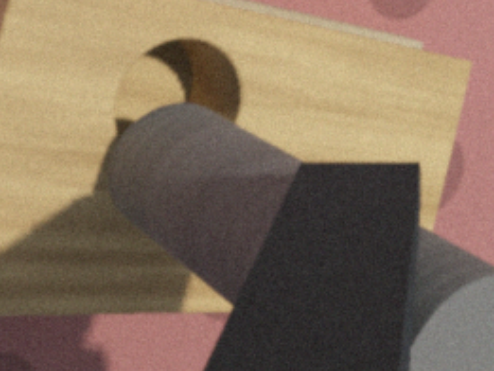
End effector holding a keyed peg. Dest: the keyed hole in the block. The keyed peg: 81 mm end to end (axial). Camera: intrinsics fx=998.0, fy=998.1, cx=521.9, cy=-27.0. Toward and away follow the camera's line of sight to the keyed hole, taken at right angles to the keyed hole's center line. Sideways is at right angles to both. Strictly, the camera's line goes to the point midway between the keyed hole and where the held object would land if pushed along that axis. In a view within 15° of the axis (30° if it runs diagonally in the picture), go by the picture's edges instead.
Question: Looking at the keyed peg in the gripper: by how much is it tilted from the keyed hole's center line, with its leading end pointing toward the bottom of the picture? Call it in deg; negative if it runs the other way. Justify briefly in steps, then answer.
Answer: Leading end at (172, 165)
50 mm back along its center line: (329, 271)
If it were straight, that would be at (336, 250)
The difference has a component of 21.8 px toward the bottom of the picture
At about 7.76 px/mm, that's 21.8 / 7.76 = 2.8 mm
Its rear end leans asin(2.8 / 50) = 3° that way, so its leading end points toward the top of the picture
So: -3
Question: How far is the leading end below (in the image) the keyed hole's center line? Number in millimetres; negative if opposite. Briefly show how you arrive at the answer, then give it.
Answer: Leading end at (172, 165), keyed hole at (181, 104)
Gap along the axis ≈ 2.8 mm
Pushed straight in, it lands at (165, 161)
Its miss has a component of 58.4 px toward the bottom of the picture
Scale that way ≈ 5.99 px/mm
Offset = 58.4 / 5.99 = 9.7 mm
So: 9.7
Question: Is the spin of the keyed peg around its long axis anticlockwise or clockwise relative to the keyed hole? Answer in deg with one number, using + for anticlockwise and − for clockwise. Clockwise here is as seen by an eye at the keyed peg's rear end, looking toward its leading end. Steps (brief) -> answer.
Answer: Across its leading end, its midline runs from (109, 190) to (231, 142)
Matched to the keyed hole, that would run from (111, 159) to (229, 170)
So it's rolled about 28° anticlockwise
So: 28
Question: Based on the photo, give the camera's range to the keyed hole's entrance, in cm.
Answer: 18.6 cm
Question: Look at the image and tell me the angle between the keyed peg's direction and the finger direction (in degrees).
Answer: 42 deg
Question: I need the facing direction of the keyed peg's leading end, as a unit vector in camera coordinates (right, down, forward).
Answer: [-0.68, -0.15, 0.72]
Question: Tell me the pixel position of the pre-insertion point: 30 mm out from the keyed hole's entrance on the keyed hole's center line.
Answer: (270, 141)
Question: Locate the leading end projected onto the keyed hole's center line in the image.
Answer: (188, 107)
